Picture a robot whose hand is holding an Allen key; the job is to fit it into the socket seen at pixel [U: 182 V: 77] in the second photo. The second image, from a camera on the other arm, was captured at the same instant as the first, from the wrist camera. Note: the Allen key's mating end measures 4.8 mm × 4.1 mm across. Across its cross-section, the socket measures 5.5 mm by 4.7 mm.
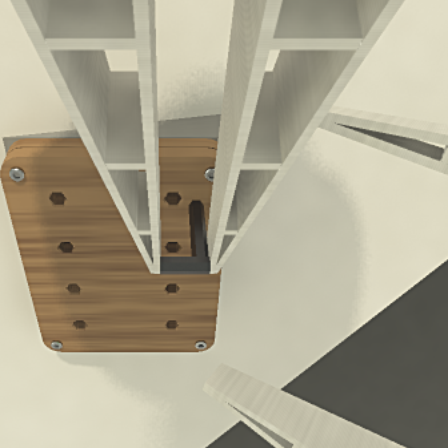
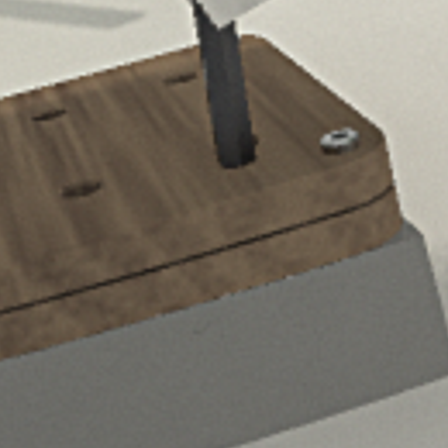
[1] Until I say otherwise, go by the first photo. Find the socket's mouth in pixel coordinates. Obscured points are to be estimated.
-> (57, 199)
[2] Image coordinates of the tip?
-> (196, 205)
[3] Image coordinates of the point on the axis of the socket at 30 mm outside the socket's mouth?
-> (40, 263)
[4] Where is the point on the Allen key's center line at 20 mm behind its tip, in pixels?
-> (199, 241)
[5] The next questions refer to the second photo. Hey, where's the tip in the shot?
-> (237, 162)
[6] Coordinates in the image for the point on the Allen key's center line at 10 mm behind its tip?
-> (224, 80)
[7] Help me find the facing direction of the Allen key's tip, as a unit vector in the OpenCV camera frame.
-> [0.15, 0.98, 0.14]
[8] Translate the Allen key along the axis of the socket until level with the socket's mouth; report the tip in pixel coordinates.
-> (237, 165)
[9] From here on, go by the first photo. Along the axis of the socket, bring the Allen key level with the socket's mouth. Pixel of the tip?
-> (196, 204)
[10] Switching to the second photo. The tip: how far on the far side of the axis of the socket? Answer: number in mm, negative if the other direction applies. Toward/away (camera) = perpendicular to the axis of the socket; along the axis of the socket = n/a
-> -42.9
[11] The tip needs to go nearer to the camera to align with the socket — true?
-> no
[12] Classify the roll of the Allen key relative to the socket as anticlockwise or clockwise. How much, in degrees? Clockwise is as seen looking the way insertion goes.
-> 0°
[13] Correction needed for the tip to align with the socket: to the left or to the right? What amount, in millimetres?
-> 4.3 mm left
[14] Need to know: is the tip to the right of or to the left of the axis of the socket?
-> right
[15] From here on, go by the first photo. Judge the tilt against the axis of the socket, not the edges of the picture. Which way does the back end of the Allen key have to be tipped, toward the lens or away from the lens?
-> Away from the lens
